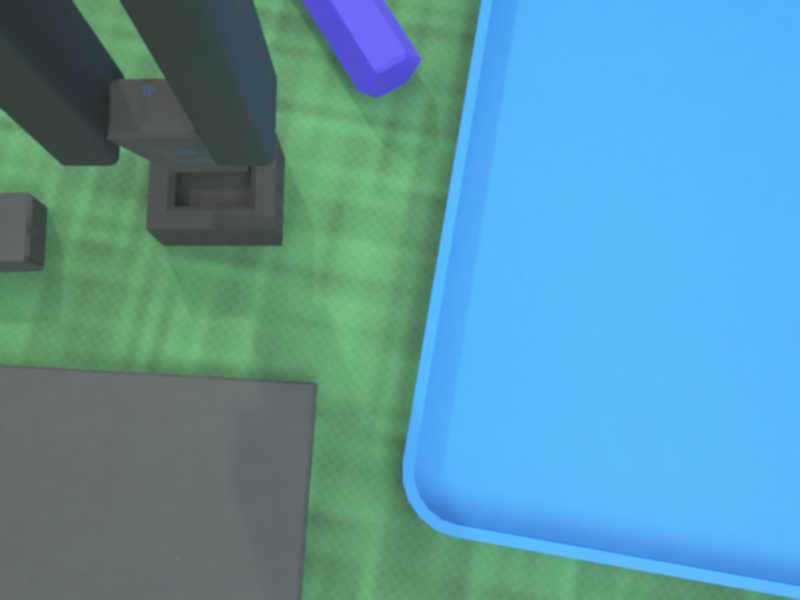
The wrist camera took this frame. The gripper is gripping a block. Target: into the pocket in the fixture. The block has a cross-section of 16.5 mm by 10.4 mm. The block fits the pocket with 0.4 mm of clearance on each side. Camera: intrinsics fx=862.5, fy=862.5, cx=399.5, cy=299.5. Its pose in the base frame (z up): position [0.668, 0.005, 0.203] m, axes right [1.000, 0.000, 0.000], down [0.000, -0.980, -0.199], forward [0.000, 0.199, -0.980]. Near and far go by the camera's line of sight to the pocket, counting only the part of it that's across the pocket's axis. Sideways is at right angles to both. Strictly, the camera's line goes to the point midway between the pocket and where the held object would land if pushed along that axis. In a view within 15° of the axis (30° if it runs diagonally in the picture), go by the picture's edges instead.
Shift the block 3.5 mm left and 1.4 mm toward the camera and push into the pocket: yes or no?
No. Tilt the block's back end 8 degrees right and 7 degrees away from the camera, pivoting on its leading end. Then make that move, and push it straight in.
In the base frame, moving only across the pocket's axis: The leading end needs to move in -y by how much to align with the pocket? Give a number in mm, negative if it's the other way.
+3.1
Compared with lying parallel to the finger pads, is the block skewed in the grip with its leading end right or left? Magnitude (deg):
right, 3 degrees
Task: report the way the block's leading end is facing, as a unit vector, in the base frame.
[0.06, 0.18, -0.98]
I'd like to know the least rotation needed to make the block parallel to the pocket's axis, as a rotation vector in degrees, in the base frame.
[-11, 3, 0]
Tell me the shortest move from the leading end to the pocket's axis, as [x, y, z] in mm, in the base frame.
[-2.2, -3.1, 0.0]
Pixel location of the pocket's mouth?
(211, 181)
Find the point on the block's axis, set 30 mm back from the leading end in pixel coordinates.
(165, 116)
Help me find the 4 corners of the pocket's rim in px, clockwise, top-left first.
(175, 157), (250, 157), (249, 204), (172, 204)
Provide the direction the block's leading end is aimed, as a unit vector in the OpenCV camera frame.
[0.06, 0.02, 1.00]
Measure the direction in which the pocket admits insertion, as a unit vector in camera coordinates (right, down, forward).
[0.00, 0.20, 0.98]
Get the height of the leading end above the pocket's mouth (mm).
12.2 mm
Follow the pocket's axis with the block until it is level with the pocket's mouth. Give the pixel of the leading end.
(222, 168)
